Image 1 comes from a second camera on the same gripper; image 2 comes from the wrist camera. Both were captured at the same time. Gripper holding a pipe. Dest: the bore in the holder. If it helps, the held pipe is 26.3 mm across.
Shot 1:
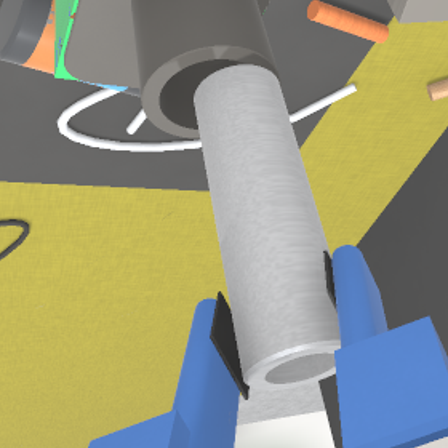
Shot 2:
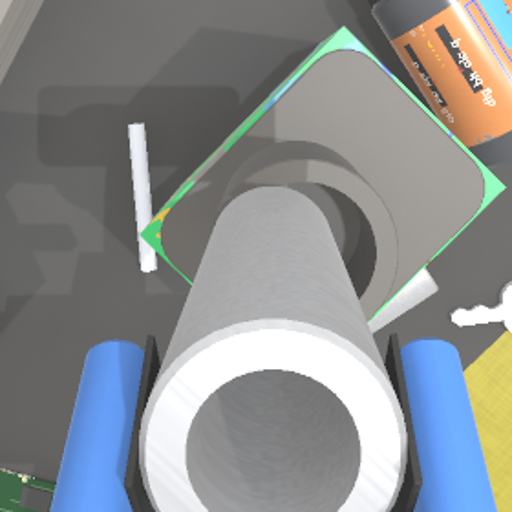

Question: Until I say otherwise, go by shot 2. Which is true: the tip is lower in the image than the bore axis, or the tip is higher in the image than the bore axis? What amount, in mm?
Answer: higher, 2.2 mm

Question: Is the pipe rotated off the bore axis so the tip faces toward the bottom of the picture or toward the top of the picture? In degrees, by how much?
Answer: 0 degrees

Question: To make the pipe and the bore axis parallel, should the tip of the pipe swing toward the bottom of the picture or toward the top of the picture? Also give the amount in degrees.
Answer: 0 degrees

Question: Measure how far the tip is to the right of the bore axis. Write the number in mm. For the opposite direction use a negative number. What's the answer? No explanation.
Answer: -6.9
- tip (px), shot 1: (237, 94)
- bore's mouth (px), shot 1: (212, 96)
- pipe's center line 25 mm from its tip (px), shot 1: (253, 162)
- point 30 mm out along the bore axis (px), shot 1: (229, 179)
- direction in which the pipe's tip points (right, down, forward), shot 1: [-0.23, -0.73, 0.65]
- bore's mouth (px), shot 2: (303, 254)
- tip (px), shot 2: (271, 245)
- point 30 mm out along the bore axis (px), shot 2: (311, 299)
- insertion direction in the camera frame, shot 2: [0.00, -0.07, 1.00]
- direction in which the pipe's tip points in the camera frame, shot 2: [0.00, -0.07, 1.00]
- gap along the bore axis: 1.4 mm
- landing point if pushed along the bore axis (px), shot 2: (271, 244)
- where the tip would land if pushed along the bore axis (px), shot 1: (236, 91)

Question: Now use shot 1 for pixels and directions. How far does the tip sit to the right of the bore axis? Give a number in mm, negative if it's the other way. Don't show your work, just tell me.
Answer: 7.3
